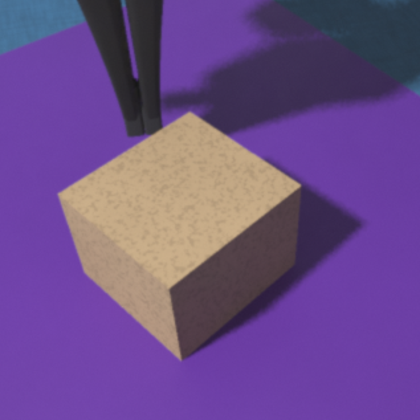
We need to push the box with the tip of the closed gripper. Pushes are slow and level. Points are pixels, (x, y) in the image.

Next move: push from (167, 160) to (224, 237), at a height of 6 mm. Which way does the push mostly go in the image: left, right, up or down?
down

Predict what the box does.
It slides, and turns clockwise by about 40° (seen from above).
